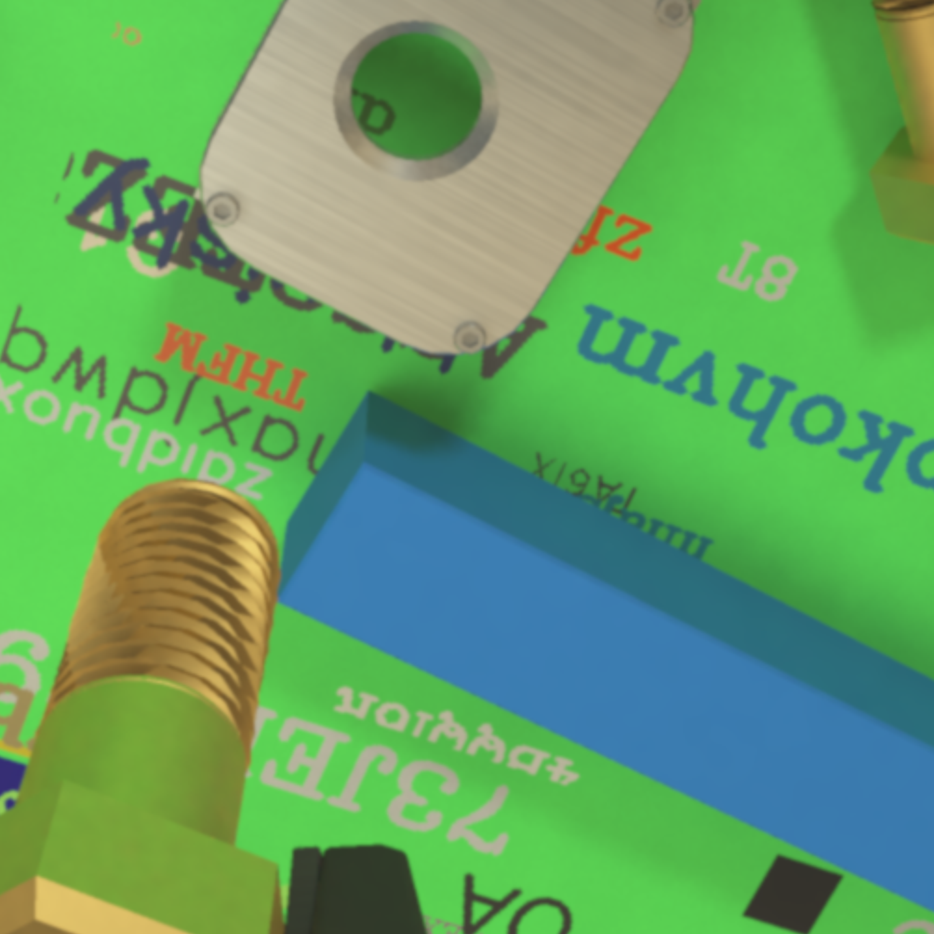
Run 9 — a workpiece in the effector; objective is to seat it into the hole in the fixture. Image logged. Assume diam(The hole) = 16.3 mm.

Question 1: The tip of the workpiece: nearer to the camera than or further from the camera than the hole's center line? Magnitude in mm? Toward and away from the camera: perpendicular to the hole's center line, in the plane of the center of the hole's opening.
further, 15 mm
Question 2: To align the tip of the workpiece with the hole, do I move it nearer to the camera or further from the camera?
nearer
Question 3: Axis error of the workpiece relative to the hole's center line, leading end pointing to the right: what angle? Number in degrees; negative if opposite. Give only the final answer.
1
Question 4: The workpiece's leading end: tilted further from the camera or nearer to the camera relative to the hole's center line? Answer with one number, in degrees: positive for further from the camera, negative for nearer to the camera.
-1
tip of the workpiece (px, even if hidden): (190, 554)
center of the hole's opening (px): (416, 102)
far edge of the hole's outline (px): (407, 165)
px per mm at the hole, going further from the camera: 7.9
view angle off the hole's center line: 17°
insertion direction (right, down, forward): [-0.07, -0.45, 0.89]
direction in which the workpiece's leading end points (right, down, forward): [-0.05, -0.47, 0.88]
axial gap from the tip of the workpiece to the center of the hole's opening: 89 mm
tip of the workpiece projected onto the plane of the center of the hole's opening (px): (264, 201)
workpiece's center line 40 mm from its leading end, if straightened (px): (132, 836)
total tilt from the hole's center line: 1°
